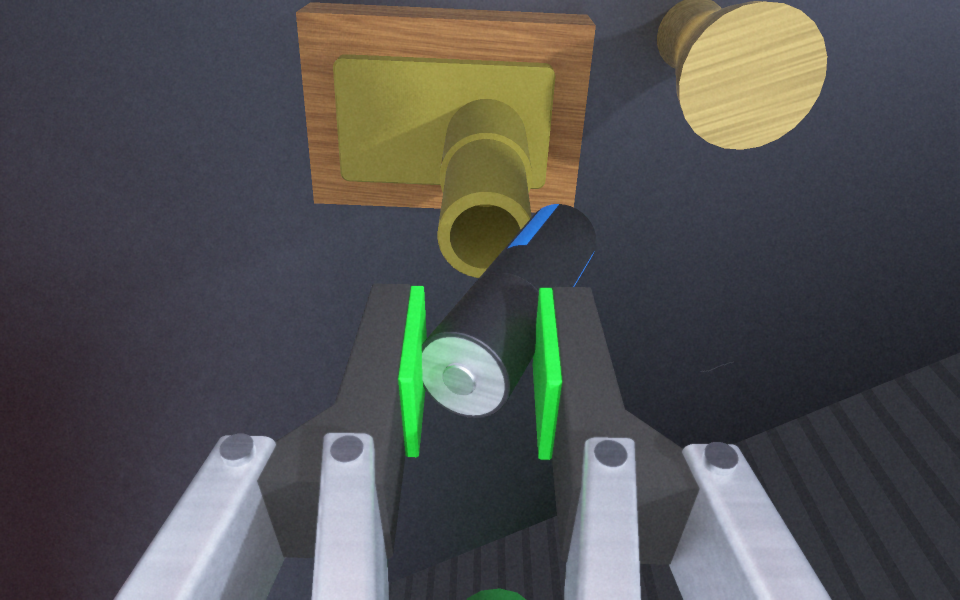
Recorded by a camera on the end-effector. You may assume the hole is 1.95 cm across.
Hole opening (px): (485, 237)
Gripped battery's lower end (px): (561, 237)
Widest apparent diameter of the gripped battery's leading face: 71 px
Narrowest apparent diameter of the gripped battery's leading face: 63 px
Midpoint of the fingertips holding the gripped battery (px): (480, 326)
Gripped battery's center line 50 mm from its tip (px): (491, 335)
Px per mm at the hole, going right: 3.7
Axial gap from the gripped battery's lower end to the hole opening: 10.2 mm
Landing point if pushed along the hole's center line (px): (557, 220)
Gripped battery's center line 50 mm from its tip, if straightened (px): (585, 352)
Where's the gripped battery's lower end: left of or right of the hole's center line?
Right
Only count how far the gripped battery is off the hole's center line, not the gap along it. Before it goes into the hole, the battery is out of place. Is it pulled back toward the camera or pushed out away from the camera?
Pulled back
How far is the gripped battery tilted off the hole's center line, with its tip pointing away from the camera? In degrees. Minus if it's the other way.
5
